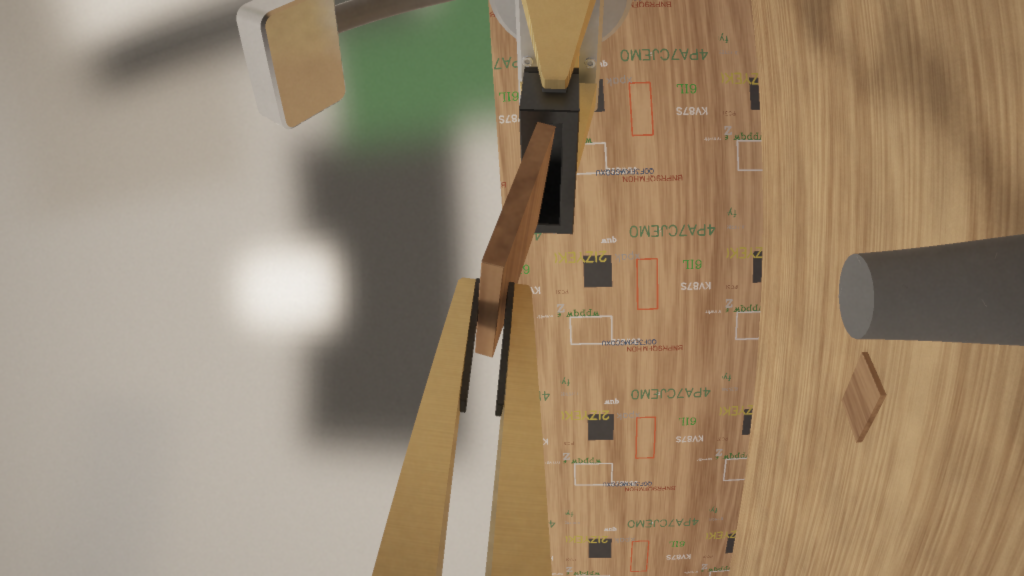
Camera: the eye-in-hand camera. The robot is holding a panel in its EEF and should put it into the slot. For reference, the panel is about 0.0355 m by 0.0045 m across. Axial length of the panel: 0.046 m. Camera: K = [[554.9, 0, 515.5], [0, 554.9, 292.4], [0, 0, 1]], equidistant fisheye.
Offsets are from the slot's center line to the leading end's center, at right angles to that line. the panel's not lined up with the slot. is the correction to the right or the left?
to the right
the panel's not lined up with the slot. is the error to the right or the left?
to the left
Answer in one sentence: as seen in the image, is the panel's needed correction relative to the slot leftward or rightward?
Its needed correction is rightward.
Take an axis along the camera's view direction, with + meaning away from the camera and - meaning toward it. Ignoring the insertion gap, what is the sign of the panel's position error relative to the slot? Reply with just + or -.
-
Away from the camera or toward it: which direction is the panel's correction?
Away from the camera.
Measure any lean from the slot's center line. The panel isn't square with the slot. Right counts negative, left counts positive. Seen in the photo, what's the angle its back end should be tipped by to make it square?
-10.5°
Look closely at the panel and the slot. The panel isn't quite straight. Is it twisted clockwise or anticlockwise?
clockwise
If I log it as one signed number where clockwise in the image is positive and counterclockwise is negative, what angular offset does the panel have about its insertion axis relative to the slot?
7.8°
